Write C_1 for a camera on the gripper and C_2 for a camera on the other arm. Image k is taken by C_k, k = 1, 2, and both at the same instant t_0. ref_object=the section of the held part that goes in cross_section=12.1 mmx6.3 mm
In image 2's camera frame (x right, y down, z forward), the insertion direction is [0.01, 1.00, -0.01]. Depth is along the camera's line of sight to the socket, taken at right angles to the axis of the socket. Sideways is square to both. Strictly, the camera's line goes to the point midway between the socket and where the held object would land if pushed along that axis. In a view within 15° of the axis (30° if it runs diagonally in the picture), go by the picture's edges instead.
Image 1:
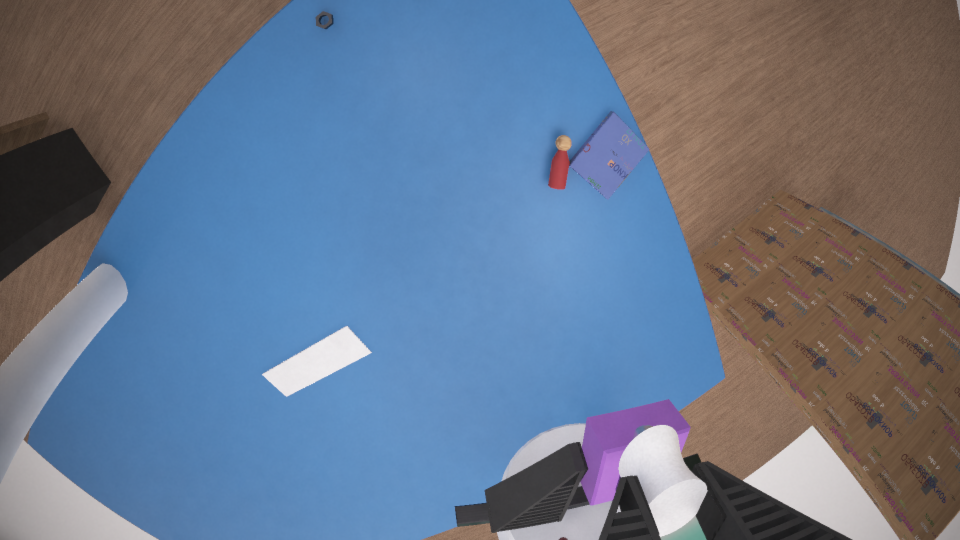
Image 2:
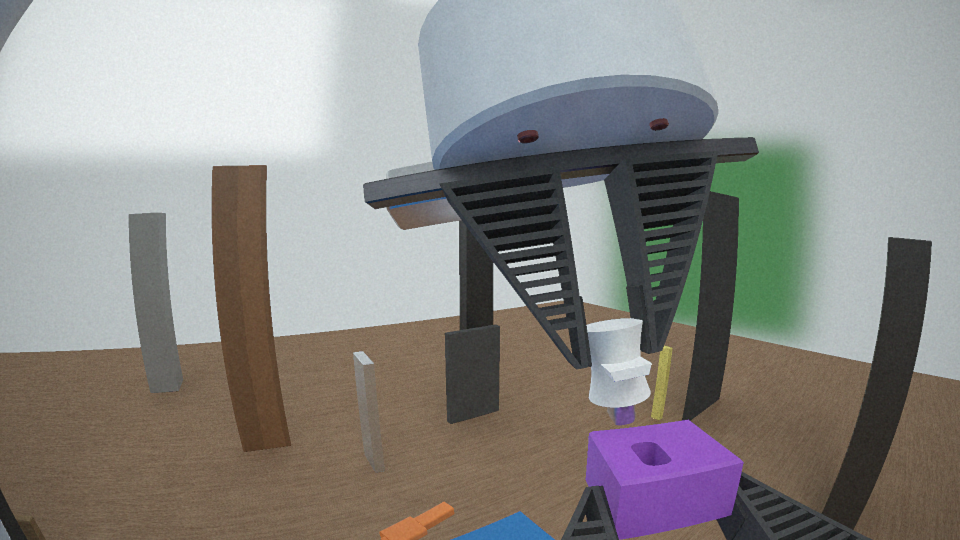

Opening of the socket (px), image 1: [627, 479]
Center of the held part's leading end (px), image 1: [640, 439]
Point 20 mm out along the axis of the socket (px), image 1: [652, 526]
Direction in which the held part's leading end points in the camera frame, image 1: [0.00, -0.31, 0.95]
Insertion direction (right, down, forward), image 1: [-0.14, -0.35, 0.92]
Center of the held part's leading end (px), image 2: [621, 418]
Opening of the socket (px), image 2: [650, 453]
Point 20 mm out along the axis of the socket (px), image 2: [657, 374]
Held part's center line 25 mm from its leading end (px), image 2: [612, 333]
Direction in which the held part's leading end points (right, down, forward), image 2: [0.15, 0.99, -0.07]
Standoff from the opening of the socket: 1 mm
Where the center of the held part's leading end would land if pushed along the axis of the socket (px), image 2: [621, 422]
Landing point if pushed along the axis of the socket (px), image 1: [639, 436]
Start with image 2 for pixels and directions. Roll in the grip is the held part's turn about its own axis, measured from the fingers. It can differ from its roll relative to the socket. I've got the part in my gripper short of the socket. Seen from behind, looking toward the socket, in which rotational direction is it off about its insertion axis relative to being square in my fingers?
Clockwise
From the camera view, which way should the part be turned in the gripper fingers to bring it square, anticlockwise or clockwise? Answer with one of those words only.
anticlockwise
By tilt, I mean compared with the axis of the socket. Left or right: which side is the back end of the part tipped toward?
Left
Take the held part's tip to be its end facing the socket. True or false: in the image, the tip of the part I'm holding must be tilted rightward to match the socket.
False
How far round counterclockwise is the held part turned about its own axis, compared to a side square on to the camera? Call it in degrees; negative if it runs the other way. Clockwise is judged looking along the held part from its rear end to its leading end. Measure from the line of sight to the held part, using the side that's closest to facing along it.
+12
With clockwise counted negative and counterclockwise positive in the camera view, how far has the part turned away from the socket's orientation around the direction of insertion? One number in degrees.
-4°
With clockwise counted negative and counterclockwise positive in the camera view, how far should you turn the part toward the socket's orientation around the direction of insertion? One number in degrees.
+4°
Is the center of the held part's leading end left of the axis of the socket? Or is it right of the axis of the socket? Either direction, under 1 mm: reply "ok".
Left
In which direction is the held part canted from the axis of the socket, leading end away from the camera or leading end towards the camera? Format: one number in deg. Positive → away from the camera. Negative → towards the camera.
0
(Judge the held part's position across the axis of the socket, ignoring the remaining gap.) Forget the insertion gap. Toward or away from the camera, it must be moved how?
Toward the camera
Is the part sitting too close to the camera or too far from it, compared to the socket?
Too far
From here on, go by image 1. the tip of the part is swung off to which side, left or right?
right
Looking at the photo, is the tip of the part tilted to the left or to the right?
To the right.
